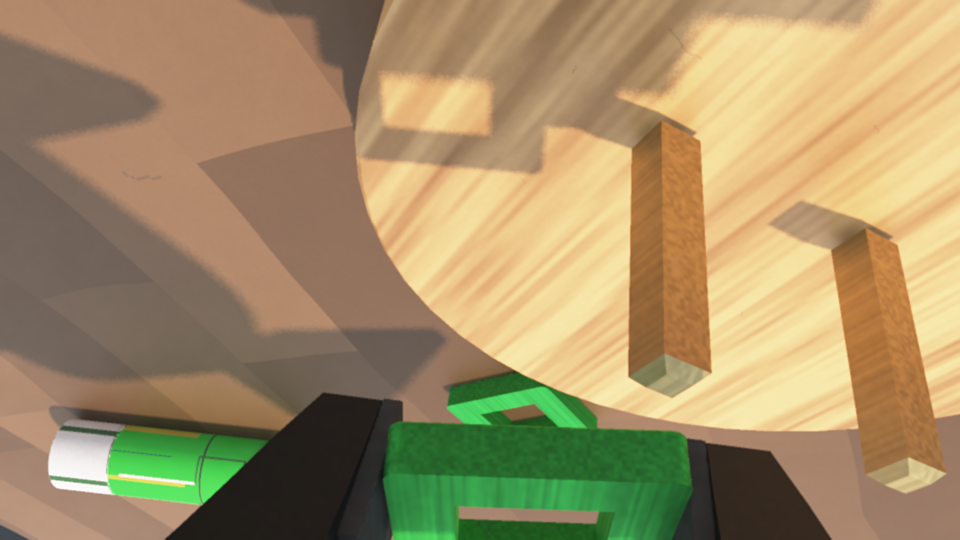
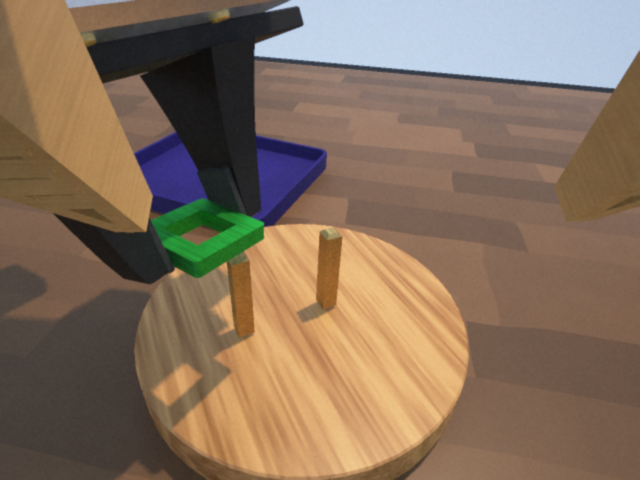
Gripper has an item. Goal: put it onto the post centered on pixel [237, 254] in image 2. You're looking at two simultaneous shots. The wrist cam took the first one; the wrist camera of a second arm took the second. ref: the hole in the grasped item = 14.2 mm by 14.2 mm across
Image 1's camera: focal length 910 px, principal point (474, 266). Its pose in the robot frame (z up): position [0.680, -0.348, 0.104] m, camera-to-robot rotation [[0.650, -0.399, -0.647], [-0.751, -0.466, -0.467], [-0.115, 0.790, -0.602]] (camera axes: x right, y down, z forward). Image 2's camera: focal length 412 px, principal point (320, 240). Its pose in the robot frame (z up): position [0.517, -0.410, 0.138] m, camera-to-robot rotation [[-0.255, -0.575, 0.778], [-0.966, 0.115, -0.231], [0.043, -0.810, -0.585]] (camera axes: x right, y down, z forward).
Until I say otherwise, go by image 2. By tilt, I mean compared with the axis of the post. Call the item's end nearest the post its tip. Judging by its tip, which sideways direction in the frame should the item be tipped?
Right

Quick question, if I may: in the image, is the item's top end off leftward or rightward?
It is off 2° rightward.

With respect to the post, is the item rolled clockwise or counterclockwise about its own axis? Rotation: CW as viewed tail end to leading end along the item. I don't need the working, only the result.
Counterclockwise

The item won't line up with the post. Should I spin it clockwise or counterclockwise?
Spin it 29° clockwise.

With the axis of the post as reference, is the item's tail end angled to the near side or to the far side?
Far side

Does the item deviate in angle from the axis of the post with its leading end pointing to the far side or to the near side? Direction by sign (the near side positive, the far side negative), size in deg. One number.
+4

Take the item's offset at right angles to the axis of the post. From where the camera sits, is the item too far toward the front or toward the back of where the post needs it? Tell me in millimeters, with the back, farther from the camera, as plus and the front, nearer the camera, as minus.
-9.1 mm
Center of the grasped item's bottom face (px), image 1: (530, 490)
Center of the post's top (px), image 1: (669, 386)
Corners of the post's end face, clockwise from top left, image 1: (645, 387), (666, 374), (693, 385), (672, 398)
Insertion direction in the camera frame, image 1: [0.12, -0.79, 0.60]
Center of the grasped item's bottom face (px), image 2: (201, 241)
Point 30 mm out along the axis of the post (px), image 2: (229, 171)
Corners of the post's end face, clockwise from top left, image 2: (230, 252), (240, 250), (244, 256), (233, 258)
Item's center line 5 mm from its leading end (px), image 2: (199, 226)
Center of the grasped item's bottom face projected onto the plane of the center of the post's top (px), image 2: (206, 276)
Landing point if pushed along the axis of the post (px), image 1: (540, 375)

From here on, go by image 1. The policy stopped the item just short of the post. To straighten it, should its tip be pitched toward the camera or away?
Its tip should be pitched toward the camera.

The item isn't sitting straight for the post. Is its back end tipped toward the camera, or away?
Toward
